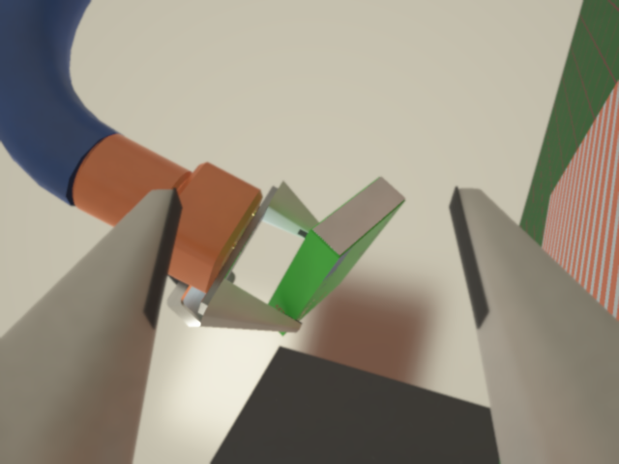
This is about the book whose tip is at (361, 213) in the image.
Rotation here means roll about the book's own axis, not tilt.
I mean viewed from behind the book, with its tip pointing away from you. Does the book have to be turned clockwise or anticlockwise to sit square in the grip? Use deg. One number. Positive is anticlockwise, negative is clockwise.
-21

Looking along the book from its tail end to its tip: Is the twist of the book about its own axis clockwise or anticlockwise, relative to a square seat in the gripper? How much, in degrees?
anticlockwise, 21°
